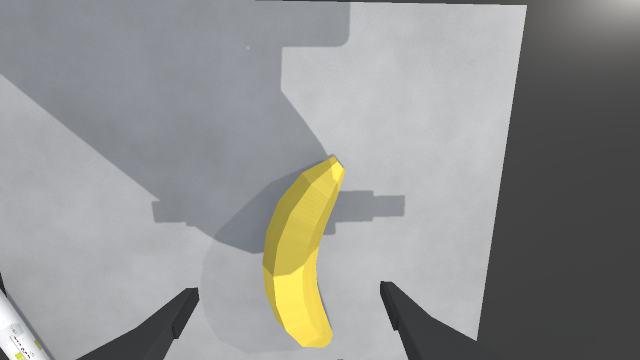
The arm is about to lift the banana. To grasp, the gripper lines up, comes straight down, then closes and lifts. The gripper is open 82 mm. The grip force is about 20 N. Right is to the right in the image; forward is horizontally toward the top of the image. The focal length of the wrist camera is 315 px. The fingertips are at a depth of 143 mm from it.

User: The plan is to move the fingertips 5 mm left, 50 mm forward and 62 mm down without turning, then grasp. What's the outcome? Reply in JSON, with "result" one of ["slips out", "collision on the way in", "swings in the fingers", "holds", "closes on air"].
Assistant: {"result": "closes on air"}

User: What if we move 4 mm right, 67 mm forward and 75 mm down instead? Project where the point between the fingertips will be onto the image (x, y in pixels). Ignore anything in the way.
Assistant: (300, 127)

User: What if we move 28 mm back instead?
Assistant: (291, 341)

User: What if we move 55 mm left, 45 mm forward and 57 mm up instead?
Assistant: (43, 267)

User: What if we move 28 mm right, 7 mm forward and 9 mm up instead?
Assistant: (355, 286)

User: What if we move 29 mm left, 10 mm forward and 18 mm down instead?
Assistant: (233, 253)

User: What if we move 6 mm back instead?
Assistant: (290, 302)

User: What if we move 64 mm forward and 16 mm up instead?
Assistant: (283, 157)

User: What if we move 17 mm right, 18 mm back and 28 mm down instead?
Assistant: (324, 289)
